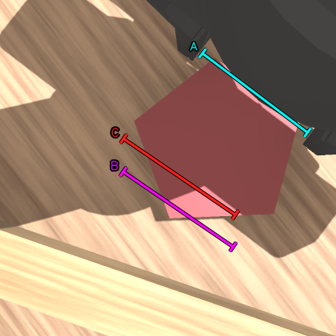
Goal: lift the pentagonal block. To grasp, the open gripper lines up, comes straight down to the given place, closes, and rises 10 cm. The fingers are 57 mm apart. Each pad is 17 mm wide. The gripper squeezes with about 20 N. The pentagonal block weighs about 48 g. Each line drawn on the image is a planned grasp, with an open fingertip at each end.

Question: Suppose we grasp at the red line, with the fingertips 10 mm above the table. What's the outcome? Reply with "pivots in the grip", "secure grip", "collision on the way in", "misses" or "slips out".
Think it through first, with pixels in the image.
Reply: Open fingertips: (123, 138) and (235, 214)
Way in: a finger hits the pentagonal block at (238, 215).
Answer: collision on the way in
